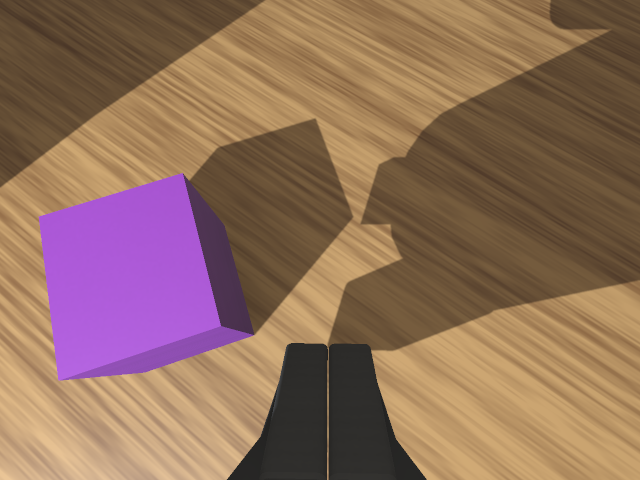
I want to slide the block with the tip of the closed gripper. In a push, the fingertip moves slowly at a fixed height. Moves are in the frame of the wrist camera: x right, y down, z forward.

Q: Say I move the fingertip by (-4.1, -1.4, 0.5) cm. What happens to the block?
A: It slides, and turns clockwise by about 25° (seen from above).

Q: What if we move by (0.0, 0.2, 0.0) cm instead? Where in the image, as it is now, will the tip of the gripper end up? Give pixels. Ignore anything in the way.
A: (328, 378)

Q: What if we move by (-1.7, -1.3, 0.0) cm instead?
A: (247, 309)

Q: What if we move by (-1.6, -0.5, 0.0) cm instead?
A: (252, 346)
